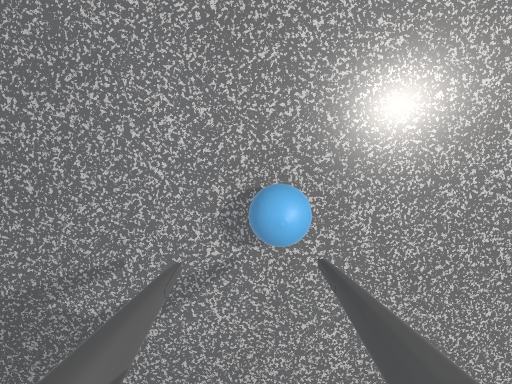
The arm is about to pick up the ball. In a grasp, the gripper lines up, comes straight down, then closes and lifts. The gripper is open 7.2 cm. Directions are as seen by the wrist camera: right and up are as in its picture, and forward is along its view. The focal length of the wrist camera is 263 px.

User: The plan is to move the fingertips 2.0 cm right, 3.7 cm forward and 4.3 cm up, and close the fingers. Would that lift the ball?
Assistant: No

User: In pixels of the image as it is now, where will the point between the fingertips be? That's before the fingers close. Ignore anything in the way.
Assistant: (281, 185)

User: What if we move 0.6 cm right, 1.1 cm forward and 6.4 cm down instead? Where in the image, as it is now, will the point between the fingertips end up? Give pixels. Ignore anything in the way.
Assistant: (262, 372)

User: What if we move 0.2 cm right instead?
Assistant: (253, 264)
